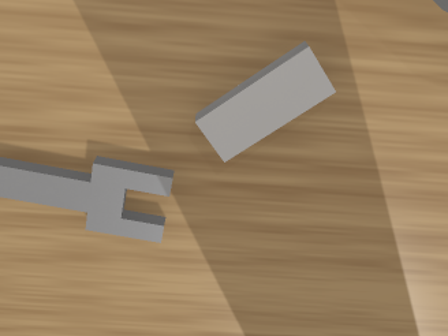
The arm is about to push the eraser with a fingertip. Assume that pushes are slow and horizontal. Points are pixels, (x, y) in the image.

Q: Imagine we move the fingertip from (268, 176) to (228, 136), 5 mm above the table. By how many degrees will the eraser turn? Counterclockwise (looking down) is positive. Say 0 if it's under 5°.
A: -22
